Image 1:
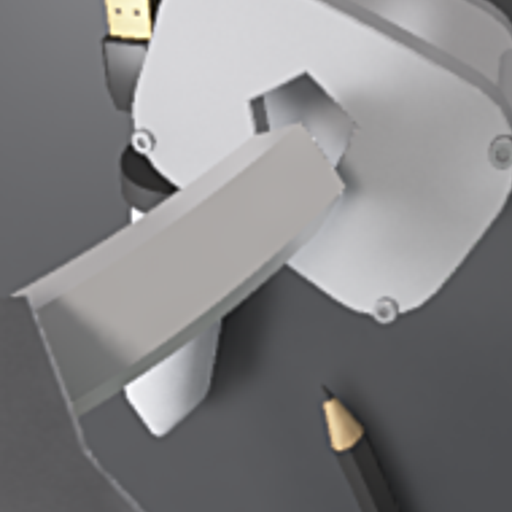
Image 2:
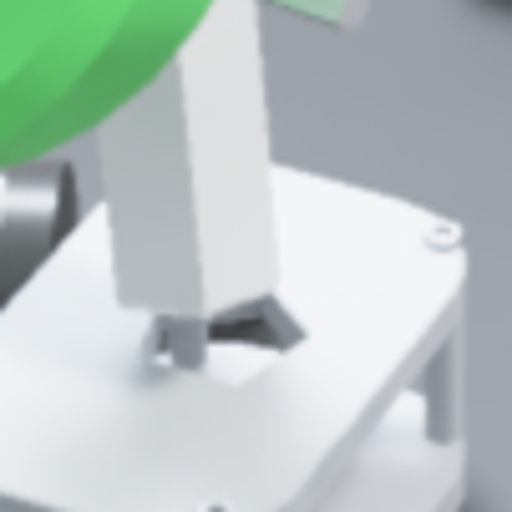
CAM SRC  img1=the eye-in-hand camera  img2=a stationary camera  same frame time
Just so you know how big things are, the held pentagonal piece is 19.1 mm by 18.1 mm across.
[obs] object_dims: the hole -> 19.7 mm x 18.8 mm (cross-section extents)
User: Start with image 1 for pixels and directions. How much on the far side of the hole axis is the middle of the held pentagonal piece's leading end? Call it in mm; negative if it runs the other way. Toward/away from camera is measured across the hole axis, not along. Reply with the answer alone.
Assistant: 0.8
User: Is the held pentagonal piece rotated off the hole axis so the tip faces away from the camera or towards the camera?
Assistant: towards
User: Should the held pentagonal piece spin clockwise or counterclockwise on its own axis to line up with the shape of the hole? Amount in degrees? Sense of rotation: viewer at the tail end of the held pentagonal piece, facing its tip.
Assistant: 0 deg
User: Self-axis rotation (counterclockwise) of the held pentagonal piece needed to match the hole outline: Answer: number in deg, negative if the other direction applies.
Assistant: 0
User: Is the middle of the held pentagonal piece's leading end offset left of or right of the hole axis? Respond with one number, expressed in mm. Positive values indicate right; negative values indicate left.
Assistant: 3.8
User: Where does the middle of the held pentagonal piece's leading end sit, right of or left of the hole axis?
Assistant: right
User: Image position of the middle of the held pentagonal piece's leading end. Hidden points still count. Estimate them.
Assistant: (299,172)
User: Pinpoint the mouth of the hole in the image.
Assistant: (299,132)
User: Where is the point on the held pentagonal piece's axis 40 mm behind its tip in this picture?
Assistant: (96,326)
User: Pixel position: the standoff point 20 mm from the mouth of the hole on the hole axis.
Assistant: (250,200)
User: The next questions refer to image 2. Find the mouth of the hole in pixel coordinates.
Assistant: (222,328)
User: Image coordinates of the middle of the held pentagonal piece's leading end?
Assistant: (196,294)
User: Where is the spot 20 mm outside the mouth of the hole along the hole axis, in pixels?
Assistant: (217,189)
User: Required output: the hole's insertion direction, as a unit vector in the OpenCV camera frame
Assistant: [-0.04, 0.82, 0.57]
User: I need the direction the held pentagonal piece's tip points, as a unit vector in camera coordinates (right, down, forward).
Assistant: [0.06, 0.95, 0.31]
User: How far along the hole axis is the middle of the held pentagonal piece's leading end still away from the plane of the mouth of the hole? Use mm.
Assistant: 7.2 mm
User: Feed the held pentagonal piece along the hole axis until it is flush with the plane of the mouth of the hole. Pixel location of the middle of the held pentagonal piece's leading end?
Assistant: (198,343)
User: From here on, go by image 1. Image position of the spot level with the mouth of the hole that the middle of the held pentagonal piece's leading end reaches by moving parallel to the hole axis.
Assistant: (314,148)
